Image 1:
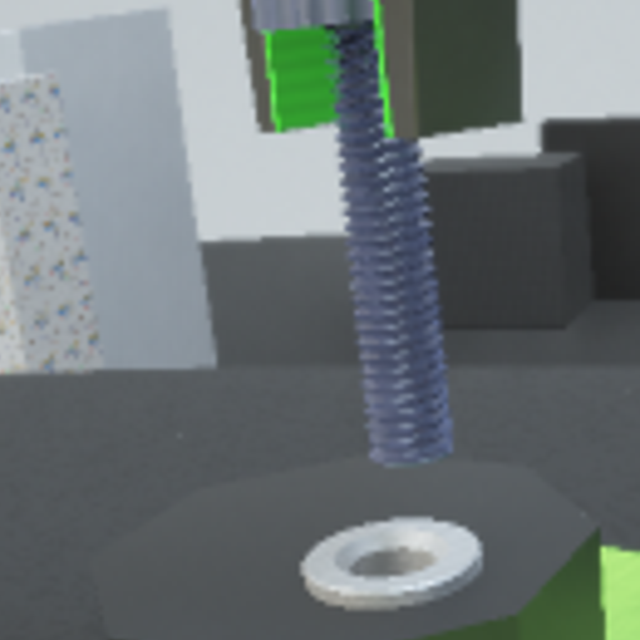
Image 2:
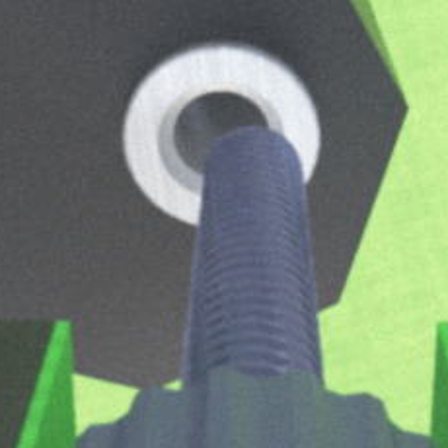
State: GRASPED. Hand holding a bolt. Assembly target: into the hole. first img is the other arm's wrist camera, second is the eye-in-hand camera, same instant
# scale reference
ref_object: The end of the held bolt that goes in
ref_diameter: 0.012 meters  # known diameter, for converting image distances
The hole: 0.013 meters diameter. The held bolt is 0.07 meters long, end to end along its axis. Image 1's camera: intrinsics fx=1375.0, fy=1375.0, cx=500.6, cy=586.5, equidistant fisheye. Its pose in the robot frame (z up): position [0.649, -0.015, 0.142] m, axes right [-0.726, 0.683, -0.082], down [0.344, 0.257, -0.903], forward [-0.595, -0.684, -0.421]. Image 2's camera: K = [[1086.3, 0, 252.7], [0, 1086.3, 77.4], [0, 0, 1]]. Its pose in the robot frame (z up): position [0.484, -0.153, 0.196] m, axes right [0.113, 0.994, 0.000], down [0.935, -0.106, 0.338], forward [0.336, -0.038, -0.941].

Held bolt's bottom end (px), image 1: (412, 454)
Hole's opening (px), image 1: (391, 553)
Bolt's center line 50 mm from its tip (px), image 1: (374, 95)
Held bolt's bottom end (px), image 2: (253, 169)
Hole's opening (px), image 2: (221, 141)
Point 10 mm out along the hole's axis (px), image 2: (219, 173)
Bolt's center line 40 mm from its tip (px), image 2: (253, 370)
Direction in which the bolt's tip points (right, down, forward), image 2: [0.00, -0.34, 0.94]
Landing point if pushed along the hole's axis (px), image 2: (253, 120)
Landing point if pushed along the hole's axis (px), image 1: (424, 554)
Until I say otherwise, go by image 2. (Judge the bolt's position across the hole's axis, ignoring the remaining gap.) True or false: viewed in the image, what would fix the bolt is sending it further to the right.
False
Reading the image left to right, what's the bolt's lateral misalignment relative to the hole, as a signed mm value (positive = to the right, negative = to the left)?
+4.1 mm
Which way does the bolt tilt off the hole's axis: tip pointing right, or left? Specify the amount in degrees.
0°
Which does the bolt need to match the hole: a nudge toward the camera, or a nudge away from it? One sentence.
It needs a nudge away from the camera.
